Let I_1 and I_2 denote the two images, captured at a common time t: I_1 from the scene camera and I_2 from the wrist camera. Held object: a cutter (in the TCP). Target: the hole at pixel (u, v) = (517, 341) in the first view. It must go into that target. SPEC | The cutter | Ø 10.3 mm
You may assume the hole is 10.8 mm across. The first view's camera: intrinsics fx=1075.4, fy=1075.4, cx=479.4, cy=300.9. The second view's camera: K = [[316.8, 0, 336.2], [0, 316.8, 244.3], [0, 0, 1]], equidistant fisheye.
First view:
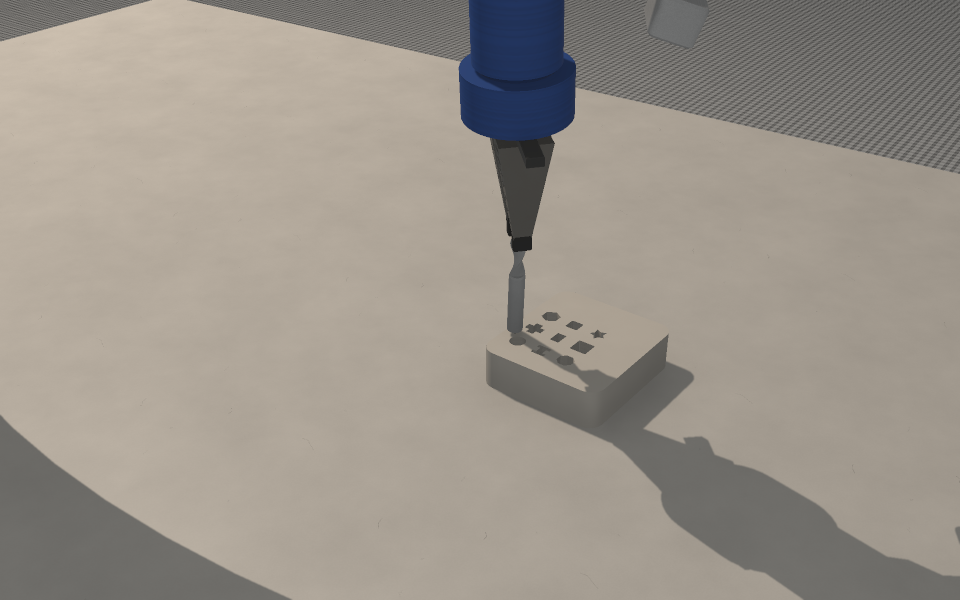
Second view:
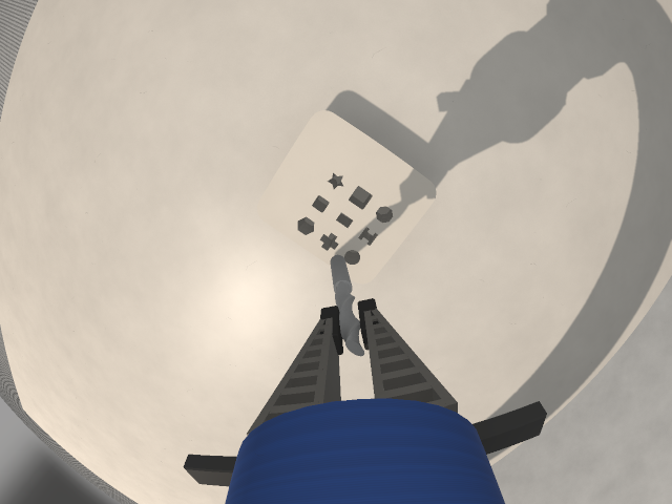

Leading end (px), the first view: x=514, y=329
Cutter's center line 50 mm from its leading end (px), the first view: x=517, y=268
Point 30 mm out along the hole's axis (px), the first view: x=518, y=300
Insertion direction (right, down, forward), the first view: [0.00, 0.86, 0.51]
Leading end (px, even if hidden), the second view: x=337, y=261
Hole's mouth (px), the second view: x=352, y=257
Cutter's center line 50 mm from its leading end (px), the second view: x=344, y=293
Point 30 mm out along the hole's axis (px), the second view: x=349, y=275
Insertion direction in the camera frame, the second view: [0.10, -0.31, 0.95]
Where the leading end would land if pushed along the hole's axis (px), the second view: x=338, y=260
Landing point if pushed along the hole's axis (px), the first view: x=514, y=332

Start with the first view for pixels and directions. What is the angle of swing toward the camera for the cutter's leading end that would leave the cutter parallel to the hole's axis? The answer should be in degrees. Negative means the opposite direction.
10

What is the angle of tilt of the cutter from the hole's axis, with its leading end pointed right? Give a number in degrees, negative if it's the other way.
-1

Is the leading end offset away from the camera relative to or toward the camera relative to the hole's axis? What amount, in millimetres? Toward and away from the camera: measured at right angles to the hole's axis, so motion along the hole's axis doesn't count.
Away, 9.8 mm
